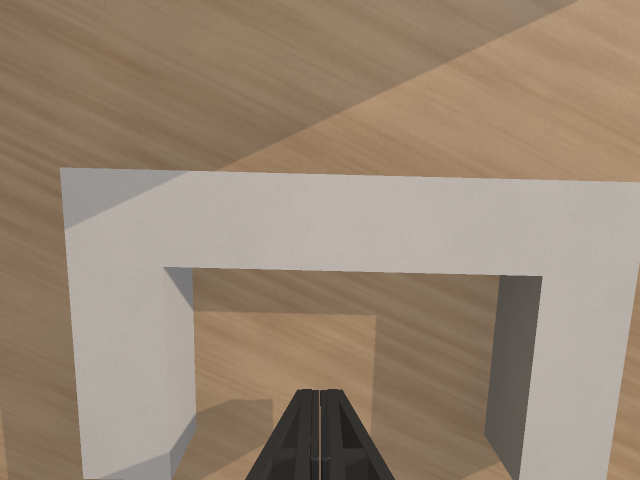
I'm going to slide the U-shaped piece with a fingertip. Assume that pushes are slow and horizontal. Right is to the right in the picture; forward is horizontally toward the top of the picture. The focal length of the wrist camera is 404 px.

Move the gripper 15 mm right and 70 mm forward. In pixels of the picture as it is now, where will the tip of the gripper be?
[378, 163]

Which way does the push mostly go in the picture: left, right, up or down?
up

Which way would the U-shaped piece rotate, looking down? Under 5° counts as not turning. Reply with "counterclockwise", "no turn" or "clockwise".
no turn
